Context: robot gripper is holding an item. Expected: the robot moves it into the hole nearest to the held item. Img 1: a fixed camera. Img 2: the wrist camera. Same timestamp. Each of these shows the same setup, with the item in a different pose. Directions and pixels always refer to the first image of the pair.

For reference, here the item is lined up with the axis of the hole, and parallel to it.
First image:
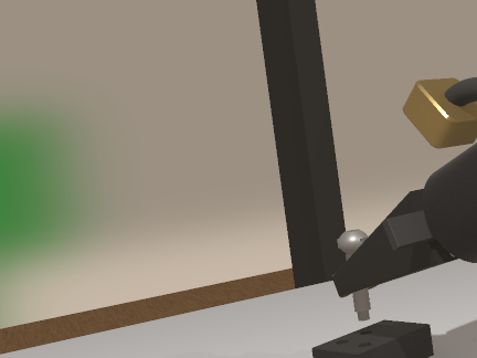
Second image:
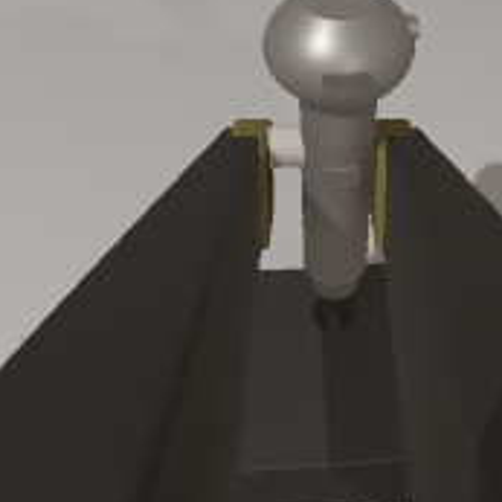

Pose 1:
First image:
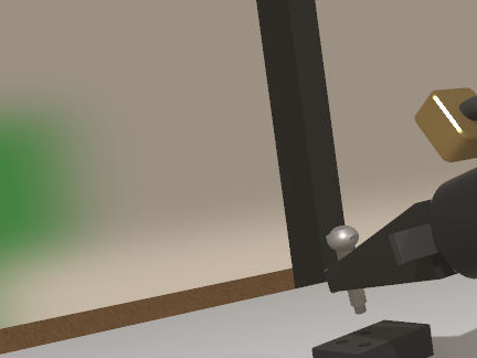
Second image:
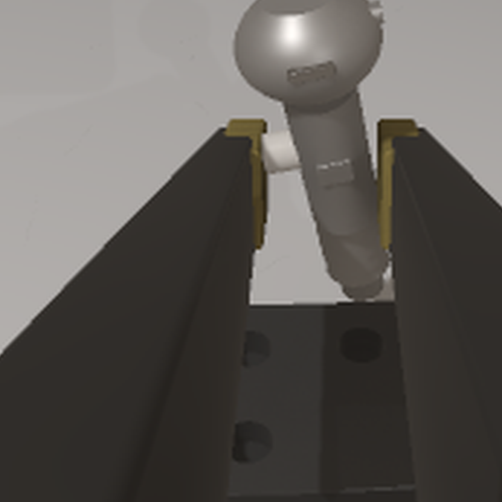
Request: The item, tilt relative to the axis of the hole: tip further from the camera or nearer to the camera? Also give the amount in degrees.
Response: further, 9.6°

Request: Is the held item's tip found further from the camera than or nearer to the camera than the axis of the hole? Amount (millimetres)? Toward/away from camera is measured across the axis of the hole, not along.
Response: further, 2 mm
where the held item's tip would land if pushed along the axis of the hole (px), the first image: x=363, y=332

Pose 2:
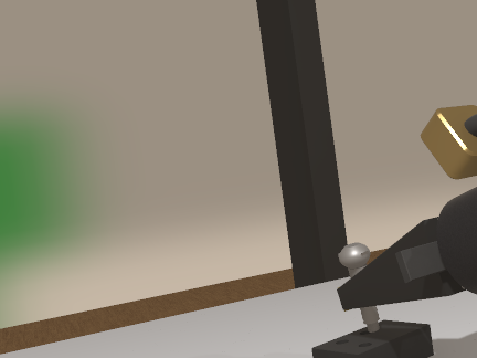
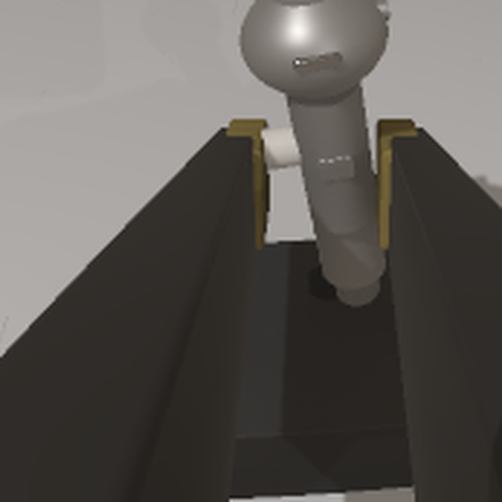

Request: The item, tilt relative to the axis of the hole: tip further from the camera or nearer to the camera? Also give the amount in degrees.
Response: further, 4.9°

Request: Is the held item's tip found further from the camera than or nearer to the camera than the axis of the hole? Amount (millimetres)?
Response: further, 1 mm
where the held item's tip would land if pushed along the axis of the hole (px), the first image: x=374, y=331

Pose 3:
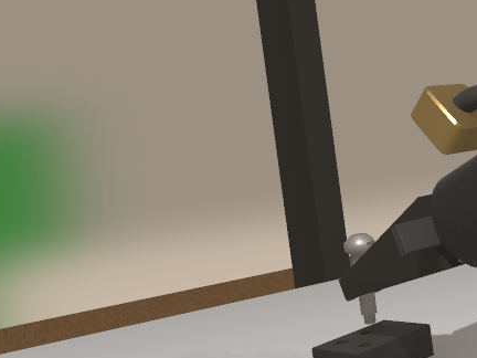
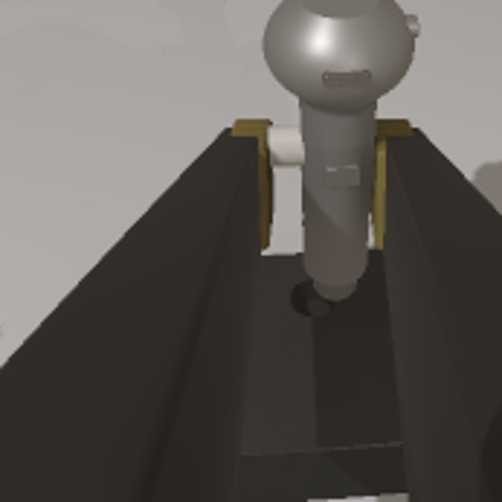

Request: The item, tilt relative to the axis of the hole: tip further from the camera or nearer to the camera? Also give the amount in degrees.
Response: 0.0°

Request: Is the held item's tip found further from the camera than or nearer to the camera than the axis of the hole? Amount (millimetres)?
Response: further, 2 mm
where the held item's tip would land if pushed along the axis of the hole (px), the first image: x=371, y=331

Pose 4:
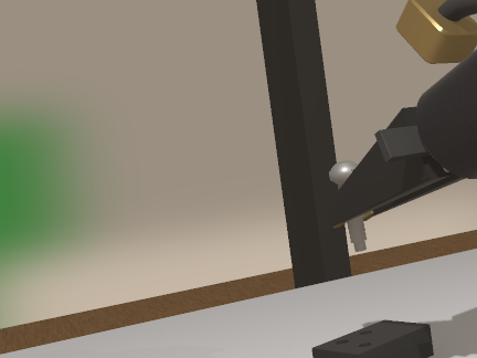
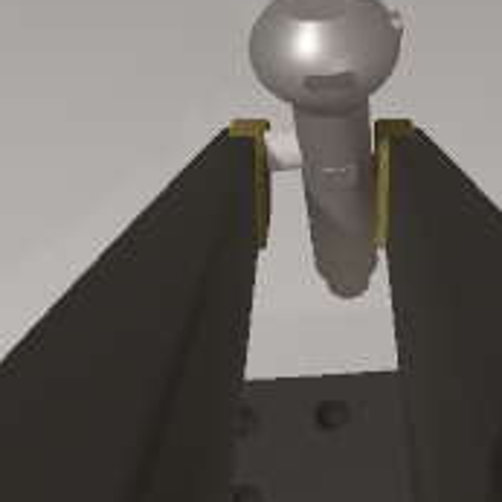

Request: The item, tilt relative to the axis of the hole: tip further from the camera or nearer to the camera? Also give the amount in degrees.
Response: further, 3.2°

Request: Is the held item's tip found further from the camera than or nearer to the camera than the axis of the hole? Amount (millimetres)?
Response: nearer, 1 mm
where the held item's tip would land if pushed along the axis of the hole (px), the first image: x=371, y=332

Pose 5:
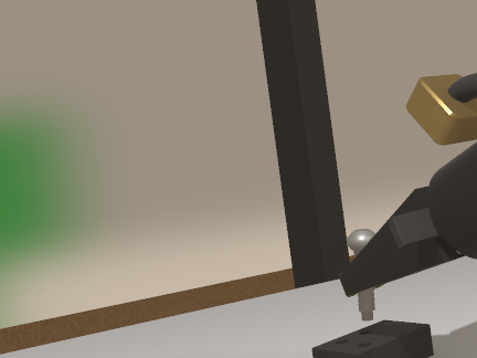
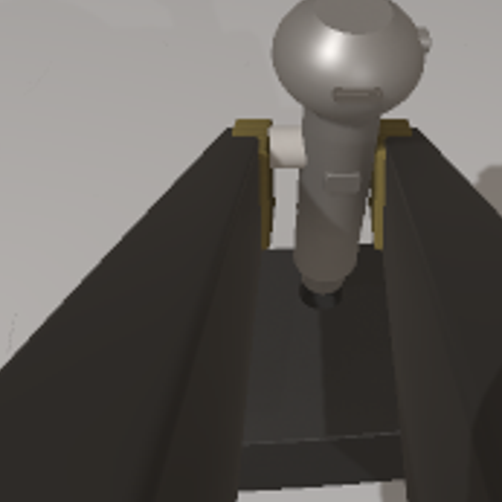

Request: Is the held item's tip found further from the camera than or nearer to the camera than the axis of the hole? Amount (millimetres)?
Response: nearer, 3 mm
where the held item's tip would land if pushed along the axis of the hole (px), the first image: x=369, y=333
